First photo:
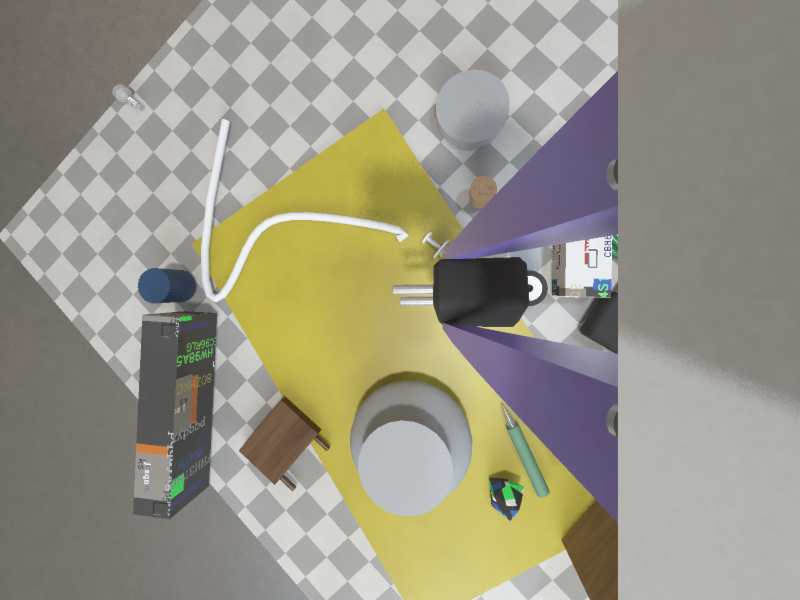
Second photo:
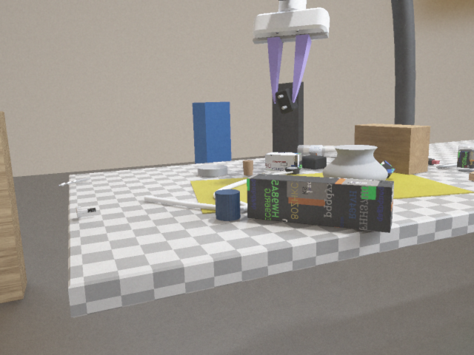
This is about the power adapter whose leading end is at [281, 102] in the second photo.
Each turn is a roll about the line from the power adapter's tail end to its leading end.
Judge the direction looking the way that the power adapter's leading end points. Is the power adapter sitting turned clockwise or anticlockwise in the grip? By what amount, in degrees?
Clockwise, 18°
